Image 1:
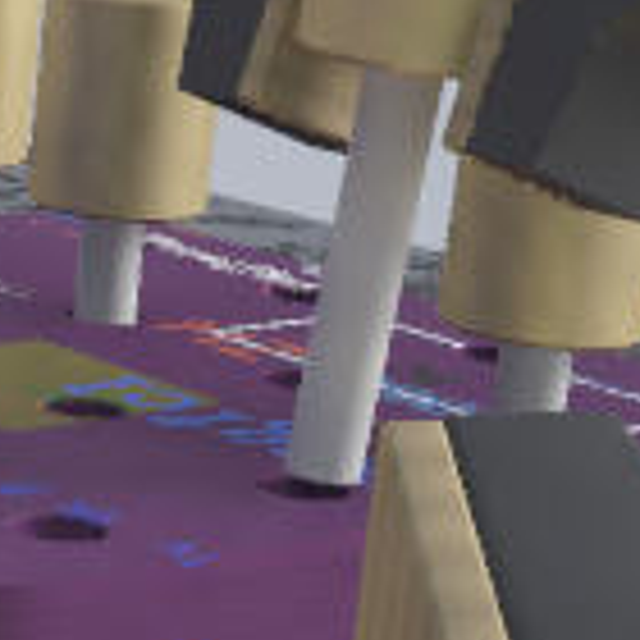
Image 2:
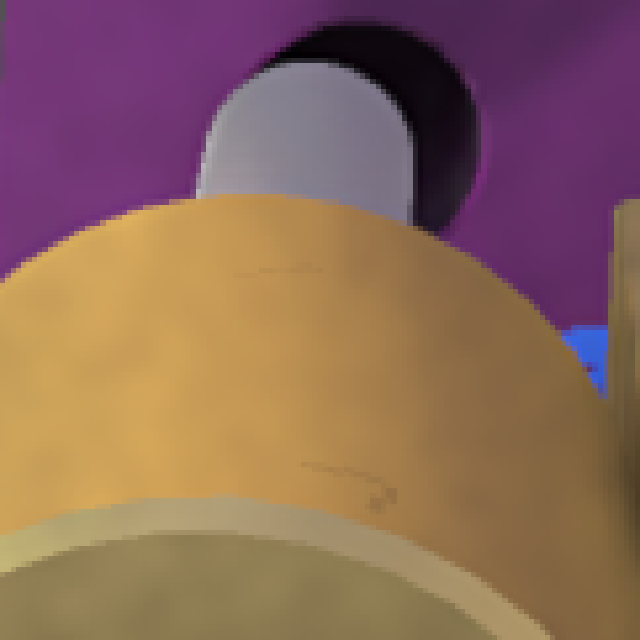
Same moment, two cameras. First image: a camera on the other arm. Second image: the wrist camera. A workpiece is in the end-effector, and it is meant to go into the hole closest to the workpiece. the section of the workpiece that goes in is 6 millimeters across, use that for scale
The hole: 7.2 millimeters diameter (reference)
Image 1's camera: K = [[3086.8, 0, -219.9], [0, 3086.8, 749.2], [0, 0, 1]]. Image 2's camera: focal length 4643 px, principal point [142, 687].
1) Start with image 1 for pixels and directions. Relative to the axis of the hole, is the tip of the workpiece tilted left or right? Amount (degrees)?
4 deg left
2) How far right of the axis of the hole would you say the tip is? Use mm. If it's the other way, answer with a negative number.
1
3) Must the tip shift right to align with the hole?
no
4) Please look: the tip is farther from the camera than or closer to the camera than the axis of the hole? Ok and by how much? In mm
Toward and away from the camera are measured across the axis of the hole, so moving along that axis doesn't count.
1 mm closer
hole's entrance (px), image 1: [304, 487]
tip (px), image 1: [321, 472]
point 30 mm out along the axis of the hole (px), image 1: [355, 106]
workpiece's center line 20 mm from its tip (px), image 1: [373, 222]
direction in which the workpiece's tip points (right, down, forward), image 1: [-0.13, 0.92, 0.37]
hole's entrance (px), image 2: [357, 146]
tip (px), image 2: [308, 163]
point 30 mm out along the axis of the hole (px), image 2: [393, 442]
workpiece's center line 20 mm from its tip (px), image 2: [280, 381]
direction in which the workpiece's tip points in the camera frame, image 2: [0.07, -0.38, 0.92]
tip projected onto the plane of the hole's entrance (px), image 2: [307, 150]
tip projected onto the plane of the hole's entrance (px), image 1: [319, 491]
